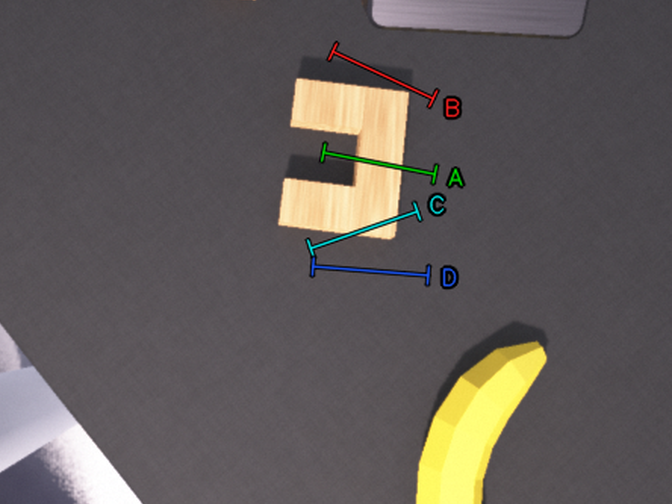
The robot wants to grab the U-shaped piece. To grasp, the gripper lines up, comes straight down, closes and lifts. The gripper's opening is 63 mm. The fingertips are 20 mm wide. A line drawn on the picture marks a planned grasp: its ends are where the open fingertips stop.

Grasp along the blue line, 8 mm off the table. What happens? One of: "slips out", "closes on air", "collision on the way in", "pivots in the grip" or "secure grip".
closes on air
